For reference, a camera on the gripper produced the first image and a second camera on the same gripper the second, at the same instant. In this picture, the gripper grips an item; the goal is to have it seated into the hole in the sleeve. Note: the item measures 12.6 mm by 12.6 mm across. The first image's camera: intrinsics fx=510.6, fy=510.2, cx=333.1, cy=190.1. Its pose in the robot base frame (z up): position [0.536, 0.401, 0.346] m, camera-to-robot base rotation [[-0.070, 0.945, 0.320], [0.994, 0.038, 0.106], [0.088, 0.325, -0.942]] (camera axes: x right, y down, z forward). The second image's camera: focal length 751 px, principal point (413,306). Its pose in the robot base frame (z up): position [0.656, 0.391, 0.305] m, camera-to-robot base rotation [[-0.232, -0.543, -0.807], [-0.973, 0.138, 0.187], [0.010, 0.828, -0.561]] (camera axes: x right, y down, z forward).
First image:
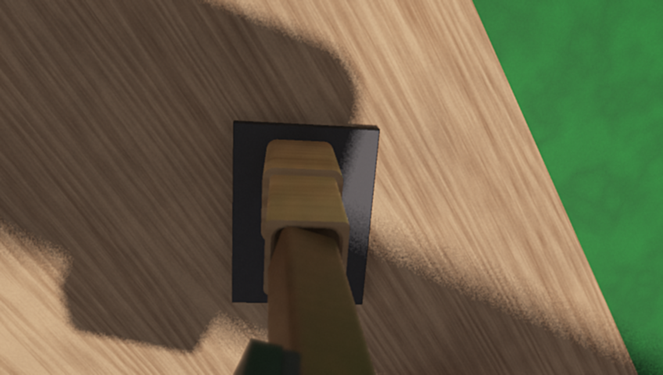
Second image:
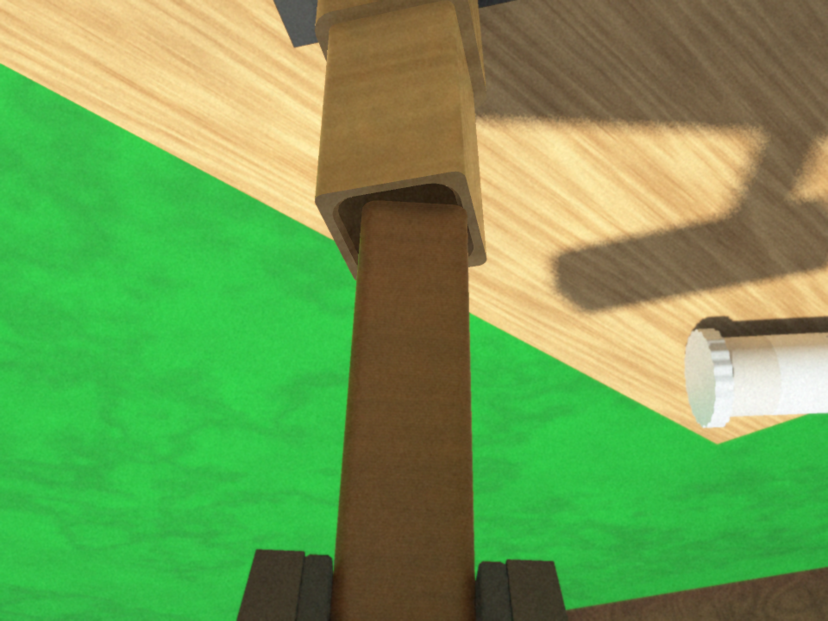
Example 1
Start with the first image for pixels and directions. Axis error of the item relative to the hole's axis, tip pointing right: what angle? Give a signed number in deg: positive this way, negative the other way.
-2

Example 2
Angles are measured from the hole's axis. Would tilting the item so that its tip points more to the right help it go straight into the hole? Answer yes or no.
yes

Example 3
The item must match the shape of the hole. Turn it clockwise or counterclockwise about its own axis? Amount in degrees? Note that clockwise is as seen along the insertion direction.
17° counterclockwise

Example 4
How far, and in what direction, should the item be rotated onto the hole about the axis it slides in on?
17 degrees counterclockwise

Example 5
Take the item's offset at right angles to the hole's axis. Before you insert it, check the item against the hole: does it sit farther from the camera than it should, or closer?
Closer

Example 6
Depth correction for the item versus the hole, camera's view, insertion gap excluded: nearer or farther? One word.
farther

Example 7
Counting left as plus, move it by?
-1 mm
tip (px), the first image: (302,257)
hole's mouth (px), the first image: (306,259)
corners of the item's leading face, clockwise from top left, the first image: (284,224), (339,240), (319,289), (265,274)
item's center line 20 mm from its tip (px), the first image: (309,307)
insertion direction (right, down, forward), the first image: [-0.09, -0.33, 0.94]
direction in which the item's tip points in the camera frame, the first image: [-0.12, -0.33, 0.94]
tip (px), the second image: (412,236)
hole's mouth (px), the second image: (405,232)
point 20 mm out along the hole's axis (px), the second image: (405,373)
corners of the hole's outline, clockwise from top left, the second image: (331,204), (450,183), (471,258), (365,274)
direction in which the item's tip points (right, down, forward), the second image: [0.02, -0.83, 0.55]
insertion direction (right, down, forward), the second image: [-0.01, -0.83, 0.56]
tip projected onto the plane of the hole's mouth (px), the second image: (412,233)
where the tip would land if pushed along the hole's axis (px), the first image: (302,256)
